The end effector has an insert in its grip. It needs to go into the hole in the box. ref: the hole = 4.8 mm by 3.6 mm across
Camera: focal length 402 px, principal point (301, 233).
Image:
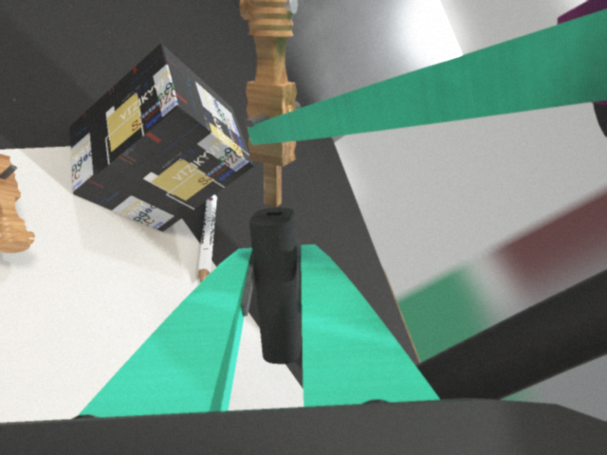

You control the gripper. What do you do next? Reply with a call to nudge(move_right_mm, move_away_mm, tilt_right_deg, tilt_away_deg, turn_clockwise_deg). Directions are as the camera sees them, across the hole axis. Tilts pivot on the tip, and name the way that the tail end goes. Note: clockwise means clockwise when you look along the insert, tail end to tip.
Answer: nudge(0.2, 0.7, -3, 9, -19)
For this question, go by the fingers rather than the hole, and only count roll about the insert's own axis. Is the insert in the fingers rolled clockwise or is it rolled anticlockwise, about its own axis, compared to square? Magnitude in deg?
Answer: Hard to tell from this view: somewhere between 27° clockwise and 5° anticlockwise. A closer look or another angle would help.
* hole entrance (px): (274, 213)
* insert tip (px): (272, 203)
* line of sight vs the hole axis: 73°
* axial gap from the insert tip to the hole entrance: 3.3 mm
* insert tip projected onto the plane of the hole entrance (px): (273, 214)
